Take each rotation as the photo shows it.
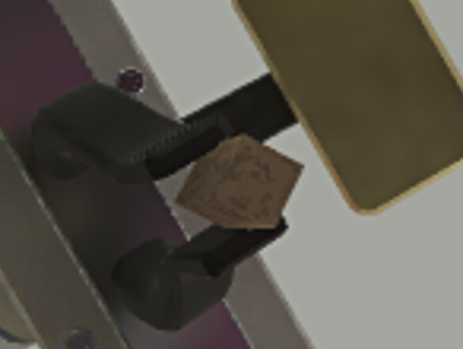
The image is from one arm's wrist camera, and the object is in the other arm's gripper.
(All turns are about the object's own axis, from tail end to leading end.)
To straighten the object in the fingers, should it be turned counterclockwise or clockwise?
Clockwise
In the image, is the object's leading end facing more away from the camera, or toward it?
Toward
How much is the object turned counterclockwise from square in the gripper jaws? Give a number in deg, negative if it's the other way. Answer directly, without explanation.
+31.9
